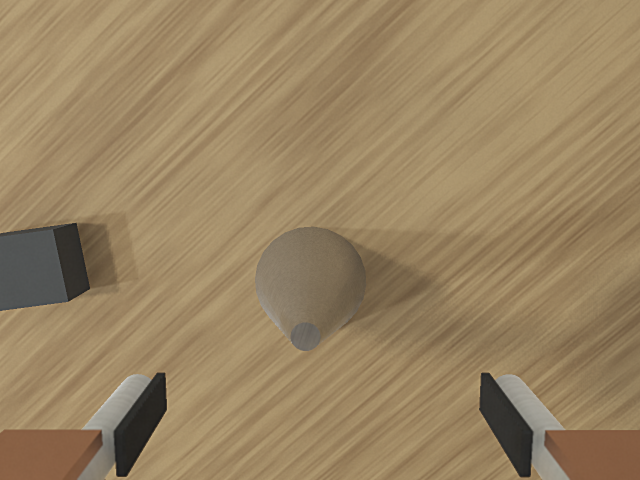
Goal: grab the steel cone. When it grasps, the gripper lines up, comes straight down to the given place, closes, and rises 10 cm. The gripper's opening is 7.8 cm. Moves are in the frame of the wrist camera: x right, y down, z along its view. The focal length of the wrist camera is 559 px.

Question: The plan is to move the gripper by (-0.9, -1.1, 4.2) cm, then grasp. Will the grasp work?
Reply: Yes.

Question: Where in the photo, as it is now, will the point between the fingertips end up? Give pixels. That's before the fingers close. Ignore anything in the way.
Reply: (293, 322)

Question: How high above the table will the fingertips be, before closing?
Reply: 3.8 cm

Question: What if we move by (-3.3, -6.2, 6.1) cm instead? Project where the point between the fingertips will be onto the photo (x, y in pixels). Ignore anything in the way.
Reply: (230, 173)

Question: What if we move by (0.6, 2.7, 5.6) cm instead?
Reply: (338, 425)
